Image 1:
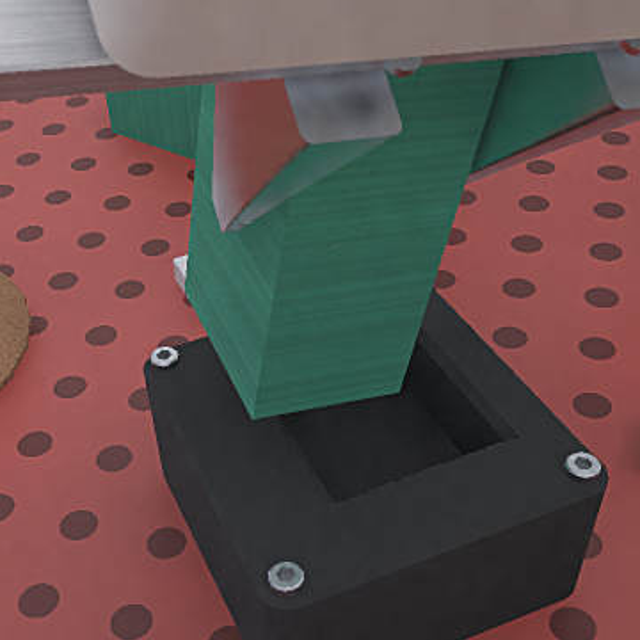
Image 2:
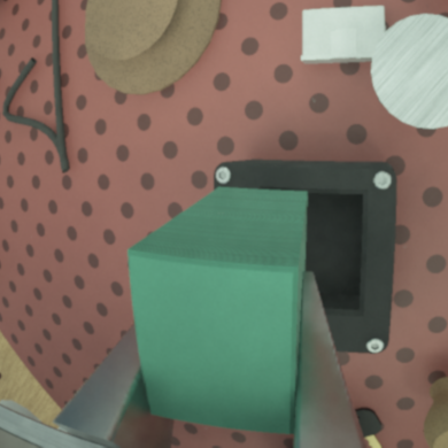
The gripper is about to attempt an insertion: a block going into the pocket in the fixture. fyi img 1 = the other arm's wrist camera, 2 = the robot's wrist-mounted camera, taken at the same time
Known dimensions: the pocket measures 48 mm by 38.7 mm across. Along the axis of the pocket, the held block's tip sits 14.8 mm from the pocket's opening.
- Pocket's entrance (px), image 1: (366, 391)
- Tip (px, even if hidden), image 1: (286, 342)
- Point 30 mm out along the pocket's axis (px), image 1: (369, 278)
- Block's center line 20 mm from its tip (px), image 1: (302, 262)
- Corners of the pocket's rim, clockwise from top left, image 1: (242, 354), (392, 305), (506, 434), (334, 496)
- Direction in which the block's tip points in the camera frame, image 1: [-0.09, 0.68, 0.72]
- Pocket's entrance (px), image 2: (311, 253)
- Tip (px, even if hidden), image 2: (262, 243)
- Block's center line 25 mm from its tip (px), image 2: (251, 268)
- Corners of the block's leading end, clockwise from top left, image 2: (221, 188), (305, 193), (301, 294), (222, 288)
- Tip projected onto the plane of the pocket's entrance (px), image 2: (273, 235)
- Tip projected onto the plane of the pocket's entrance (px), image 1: (289, 395)

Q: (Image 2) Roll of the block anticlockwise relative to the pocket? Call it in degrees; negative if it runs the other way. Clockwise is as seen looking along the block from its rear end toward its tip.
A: -1

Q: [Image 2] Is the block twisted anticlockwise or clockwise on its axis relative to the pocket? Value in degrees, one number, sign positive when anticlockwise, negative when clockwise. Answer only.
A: -1

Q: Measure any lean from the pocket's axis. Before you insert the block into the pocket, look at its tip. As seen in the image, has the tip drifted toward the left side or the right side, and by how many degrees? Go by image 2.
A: The left side, 10 degrees

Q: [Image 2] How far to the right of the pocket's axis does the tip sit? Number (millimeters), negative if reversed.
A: -15

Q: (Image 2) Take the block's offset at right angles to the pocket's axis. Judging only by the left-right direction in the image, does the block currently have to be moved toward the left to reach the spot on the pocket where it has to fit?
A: No

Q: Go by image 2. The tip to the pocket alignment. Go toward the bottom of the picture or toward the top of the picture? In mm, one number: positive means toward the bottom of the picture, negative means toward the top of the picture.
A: 7

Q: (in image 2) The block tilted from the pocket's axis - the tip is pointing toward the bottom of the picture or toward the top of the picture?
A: Up

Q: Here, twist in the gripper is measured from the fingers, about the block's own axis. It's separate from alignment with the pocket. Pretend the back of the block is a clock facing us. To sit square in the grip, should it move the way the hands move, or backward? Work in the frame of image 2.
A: It should move backward, 2°.

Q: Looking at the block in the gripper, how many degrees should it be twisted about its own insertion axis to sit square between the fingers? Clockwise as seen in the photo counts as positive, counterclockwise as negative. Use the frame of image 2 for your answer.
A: -2°
